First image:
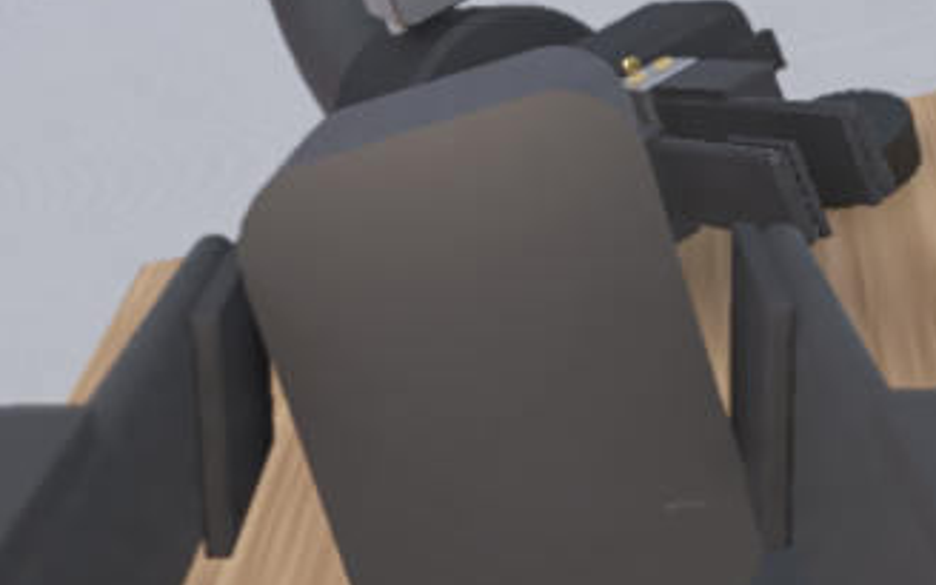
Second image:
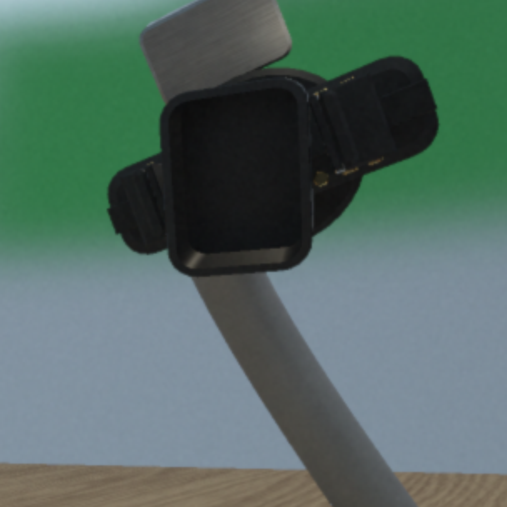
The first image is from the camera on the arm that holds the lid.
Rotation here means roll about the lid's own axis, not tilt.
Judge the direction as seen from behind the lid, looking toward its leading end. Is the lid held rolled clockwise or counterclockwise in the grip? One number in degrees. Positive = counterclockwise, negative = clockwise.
16
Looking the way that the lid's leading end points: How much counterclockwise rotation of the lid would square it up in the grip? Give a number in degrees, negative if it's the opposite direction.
-16
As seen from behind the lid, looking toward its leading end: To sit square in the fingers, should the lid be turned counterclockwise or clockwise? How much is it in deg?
16° clockwise
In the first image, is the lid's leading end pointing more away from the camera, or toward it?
away
